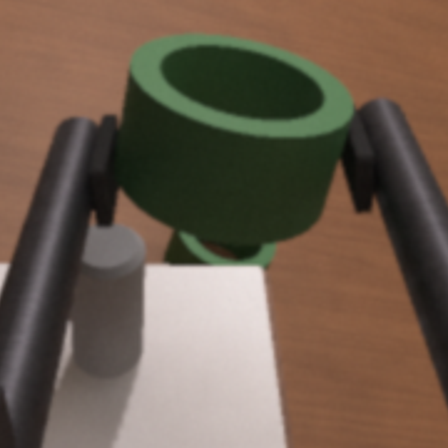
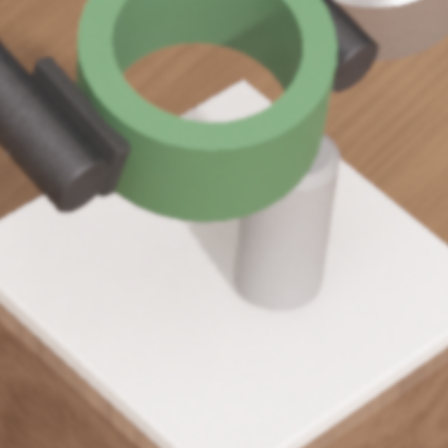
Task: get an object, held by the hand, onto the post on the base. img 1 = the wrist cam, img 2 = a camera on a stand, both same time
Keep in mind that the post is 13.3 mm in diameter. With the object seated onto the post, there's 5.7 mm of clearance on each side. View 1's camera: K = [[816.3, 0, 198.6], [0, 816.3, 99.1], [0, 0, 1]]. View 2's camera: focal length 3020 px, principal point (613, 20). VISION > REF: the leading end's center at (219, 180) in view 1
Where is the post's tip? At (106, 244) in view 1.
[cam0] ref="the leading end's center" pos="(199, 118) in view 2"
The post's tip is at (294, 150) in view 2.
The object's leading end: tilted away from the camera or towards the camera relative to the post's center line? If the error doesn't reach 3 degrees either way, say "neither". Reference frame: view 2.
Away
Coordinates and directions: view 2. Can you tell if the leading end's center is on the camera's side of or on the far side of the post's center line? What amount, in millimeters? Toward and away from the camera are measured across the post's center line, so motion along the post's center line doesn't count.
Camera's side, 12 mm
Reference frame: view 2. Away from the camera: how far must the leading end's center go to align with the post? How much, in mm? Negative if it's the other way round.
12
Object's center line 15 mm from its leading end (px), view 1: (238, 96)
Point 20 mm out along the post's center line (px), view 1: (105, 151)
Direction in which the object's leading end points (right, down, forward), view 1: [-0.18, 0.88, 0.43]
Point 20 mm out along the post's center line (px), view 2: (308, 47)
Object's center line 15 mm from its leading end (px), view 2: (206, 54)
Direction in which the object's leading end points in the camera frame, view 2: [-0.17, 0.58, 0.79]
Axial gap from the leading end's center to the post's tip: 16 mm
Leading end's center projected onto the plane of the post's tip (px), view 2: (191, 200)
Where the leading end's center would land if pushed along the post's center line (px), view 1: (212, 253)
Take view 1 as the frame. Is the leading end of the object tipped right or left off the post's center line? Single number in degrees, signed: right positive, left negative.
-8
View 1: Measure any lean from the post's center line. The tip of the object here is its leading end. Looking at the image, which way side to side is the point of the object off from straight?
Left
